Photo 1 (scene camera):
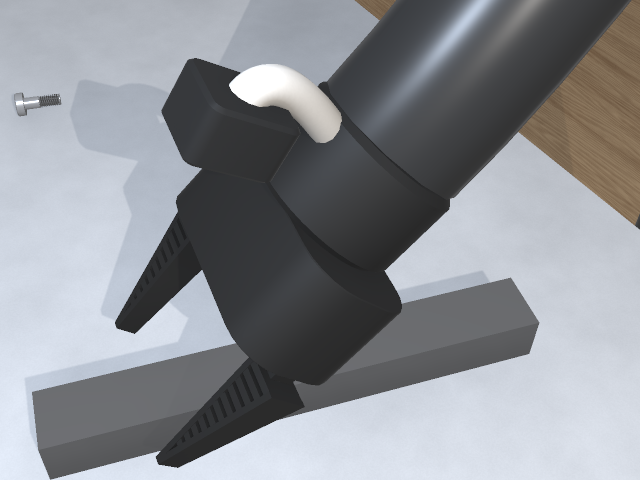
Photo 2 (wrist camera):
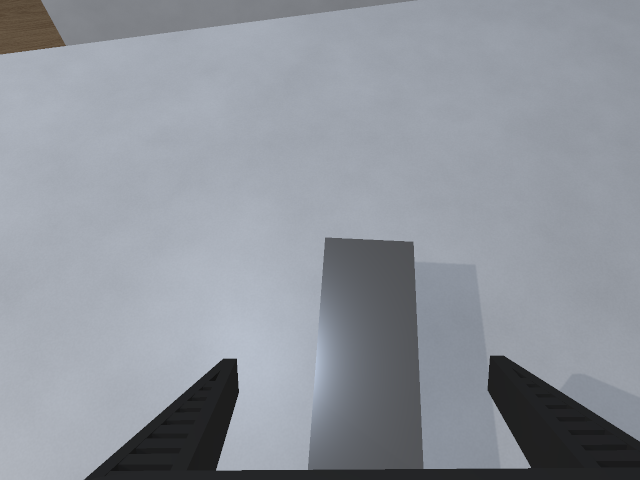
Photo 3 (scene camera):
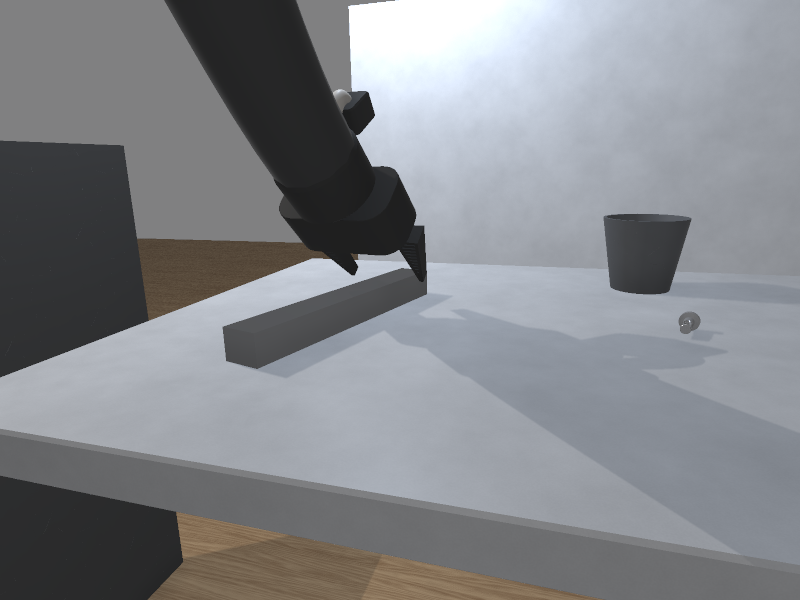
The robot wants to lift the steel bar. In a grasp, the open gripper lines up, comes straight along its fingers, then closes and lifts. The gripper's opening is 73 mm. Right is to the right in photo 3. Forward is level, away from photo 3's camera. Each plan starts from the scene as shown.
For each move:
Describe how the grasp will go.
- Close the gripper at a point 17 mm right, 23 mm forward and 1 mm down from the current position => It slips out of the fingers as they lift.
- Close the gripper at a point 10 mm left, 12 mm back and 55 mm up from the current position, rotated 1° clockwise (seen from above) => The fingers miss it, and close on air.
